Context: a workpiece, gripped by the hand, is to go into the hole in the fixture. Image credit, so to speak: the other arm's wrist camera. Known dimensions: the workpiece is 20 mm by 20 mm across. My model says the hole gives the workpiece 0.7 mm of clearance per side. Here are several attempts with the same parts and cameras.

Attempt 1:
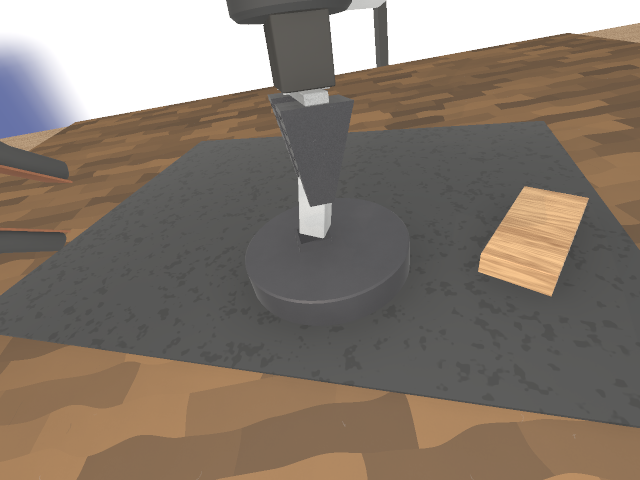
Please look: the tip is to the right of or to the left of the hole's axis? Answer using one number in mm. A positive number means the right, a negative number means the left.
3.6

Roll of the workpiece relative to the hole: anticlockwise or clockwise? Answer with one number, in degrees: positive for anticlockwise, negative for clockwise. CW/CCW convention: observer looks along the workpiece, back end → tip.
-31

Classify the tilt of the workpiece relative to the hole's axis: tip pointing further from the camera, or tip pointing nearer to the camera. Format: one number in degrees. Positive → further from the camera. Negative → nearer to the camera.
4

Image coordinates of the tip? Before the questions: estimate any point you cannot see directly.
[315, 228]

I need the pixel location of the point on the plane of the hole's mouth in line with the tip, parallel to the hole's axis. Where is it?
[316, 232]

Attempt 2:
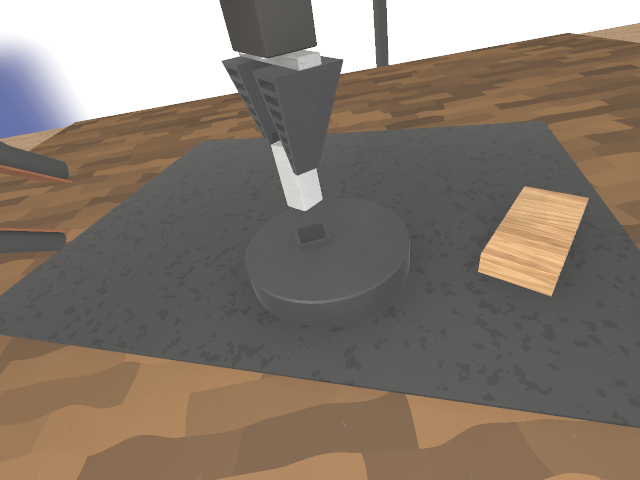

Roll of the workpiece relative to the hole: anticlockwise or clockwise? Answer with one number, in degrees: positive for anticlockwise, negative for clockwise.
35

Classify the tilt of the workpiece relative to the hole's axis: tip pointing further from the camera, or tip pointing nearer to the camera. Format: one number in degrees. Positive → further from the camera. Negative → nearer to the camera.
-3

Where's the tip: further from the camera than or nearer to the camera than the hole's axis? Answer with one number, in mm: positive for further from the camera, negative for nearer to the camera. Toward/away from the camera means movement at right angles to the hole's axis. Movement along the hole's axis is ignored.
4.7

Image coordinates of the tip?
[305, 202]

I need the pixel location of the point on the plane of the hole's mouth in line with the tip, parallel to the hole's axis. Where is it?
[311, 229]

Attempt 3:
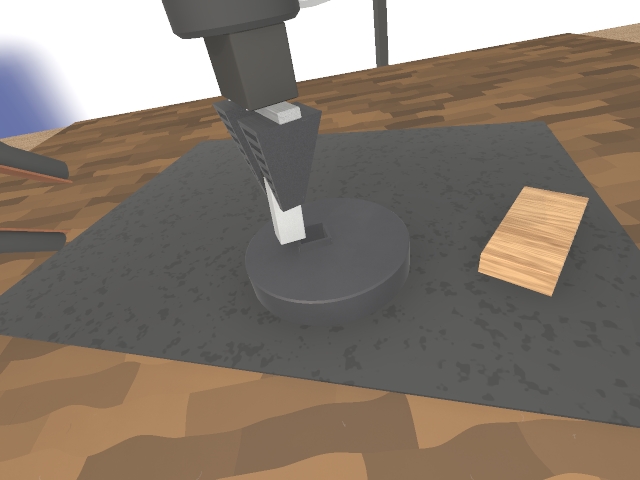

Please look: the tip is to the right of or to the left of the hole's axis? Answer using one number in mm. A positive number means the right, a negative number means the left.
-17.0

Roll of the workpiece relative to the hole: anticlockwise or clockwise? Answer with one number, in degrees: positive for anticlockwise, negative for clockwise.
8

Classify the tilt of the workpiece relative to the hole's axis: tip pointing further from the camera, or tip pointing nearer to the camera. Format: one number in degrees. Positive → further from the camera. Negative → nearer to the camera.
-5

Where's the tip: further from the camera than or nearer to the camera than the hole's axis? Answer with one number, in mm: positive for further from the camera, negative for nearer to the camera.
-0.4

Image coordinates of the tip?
[290, 235]

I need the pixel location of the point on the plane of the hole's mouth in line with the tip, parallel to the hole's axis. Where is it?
[291, 238]

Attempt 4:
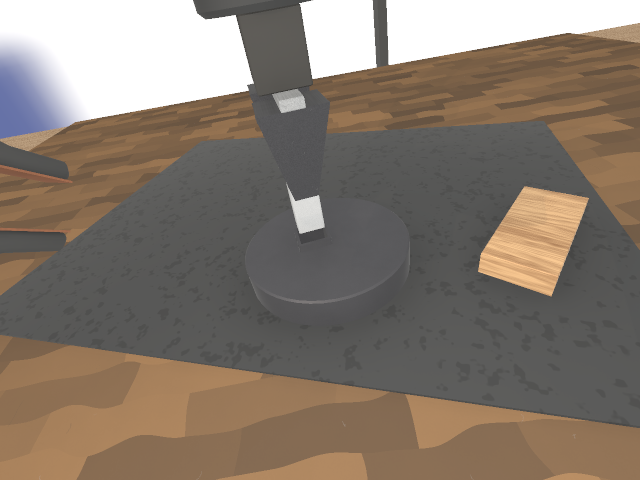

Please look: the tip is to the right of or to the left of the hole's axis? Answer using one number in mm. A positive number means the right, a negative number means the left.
0.0

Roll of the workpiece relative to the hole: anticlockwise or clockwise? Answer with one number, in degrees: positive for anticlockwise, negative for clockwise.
0

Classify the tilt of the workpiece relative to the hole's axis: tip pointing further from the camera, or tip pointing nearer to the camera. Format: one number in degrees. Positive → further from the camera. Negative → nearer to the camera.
0

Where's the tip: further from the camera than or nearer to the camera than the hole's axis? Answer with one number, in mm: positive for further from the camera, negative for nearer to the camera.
0.0

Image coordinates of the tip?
[309, 223]

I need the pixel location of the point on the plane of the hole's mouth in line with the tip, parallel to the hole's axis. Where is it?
[311, 232]

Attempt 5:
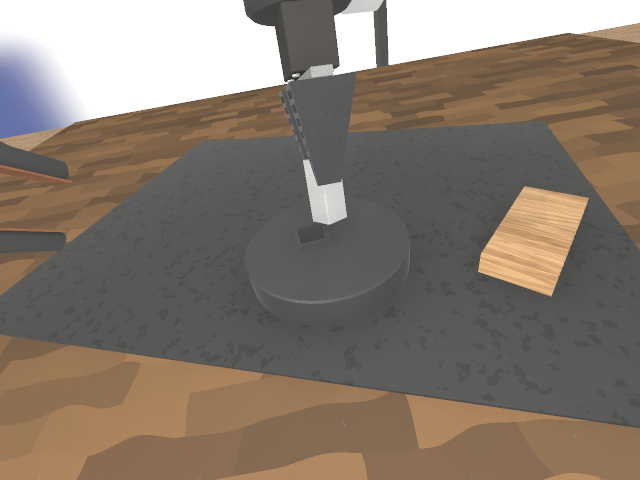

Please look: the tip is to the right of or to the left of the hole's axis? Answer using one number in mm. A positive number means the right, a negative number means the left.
16.2

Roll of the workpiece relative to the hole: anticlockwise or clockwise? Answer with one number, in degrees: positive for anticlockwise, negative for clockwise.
31

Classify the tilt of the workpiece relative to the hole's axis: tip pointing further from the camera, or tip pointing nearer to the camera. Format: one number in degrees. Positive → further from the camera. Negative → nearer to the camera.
-16

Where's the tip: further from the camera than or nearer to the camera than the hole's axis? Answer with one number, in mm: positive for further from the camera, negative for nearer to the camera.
3.4

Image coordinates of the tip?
[330, 218]

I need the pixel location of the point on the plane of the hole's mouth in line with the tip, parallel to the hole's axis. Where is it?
[331, 226]

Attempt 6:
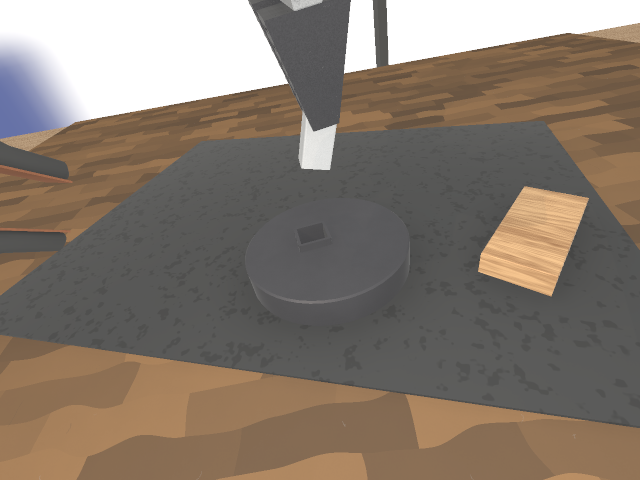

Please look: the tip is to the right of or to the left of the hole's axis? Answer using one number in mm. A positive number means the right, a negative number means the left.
11.6

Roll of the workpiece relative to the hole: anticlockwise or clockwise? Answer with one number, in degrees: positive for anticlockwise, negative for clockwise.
-4

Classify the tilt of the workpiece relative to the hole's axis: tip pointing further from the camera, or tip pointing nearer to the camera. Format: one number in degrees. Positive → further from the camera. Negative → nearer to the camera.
-1

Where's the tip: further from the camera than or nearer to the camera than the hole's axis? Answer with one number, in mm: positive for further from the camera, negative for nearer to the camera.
1.3

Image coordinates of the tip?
[313, 163]

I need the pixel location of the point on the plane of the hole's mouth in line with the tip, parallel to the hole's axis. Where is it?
[326, 229]
